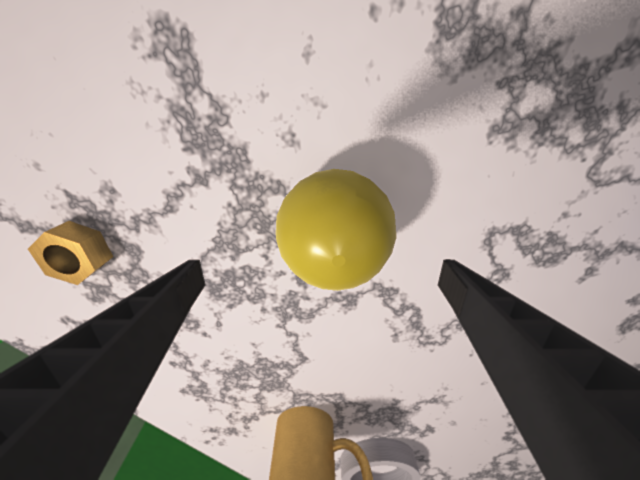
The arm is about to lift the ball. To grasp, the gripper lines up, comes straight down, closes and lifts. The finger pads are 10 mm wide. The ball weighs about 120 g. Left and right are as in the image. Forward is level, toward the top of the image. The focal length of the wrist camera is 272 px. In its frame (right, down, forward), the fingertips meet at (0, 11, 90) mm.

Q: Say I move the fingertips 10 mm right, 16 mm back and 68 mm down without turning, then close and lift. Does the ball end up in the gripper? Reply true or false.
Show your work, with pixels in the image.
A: Open fingertips: (269, 230) and (405, 230)
Their height above the table: 43 mm
Way in: clear.
The fingers overlap it by 29 mm from their tips.
Width at the pads: 69 mm
Once gripped, the pads press on it about 10° from head-on.
Weight: about 120 g
Center of mass: (335, 230), 3 mm horizontally from the middle of where it's gripped
The pads can hold that.
Answer: true
